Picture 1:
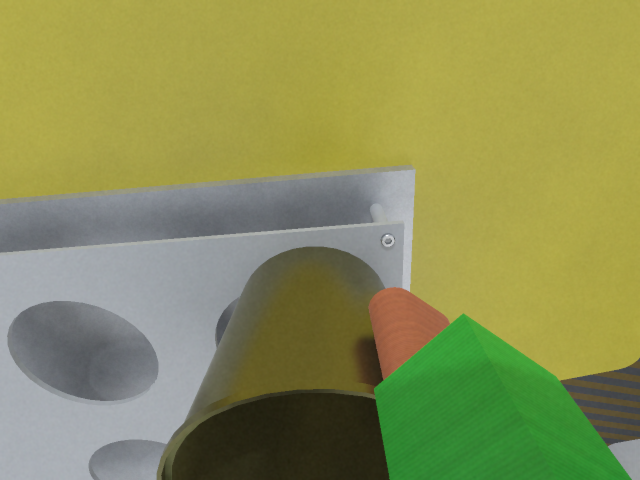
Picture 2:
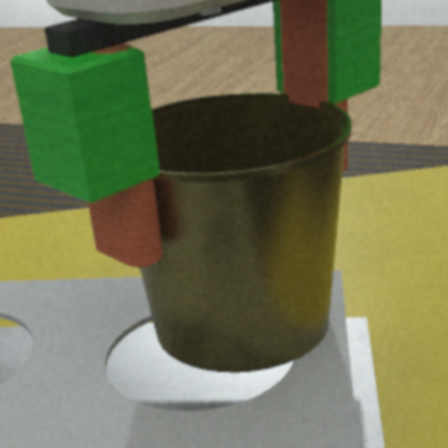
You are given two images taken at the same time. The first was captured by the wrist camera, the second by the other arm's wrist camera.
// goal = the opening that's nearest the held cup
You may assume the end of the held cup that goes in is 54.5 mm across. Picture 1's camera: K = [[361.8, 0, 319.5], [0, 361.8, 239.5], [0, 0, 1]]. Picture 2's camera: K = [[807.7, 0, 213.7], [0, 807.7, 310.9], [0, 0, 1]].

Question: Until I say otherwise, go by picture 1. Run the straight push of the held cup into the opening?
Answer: Not yet. Move the held cup 10 mm left and 17 mm to the far side. Then guide it straight in.
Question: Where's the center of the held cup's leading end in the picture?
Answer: (314, 309)
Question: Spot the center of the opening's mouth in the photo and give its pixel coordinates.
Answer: (288, 343)
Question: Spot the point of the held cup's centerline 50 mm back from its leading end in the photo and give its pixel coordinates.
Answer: (315, 437)
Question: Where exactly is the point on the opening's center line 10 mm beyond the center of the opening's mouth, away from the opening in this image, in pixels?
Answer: (286, 362)
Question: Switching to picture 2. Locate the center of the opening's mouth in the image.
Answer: (199, 351)
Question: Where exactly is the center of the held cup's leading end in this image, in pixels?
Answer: (242, 322)
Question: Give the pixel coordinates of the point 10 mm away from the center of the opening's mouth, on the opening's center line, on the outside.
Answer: (196, 323)
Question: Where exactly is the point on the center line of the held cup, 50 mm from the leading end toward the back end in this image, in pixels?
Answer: (230, 173)
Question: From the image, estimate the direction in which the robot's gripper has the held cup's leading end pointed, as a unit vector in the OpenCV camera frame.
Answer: [0.08, 0.86, 0.51]
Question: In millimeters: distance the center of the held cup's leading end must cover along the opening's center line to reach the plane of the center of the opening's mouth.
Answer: 0 mm
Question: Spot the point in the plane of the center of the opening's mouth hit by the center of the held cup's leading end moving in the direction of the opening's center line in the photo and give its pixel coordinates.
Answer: (242, 323)
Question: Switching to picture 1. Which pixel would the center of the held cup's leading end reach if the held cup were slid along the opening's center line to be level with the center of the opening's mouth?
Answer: (314, 309)
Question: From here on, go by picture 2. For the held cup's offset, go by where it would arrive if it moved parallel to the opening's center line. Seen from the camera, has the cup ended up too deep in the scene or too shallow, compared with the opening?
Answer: Too deep
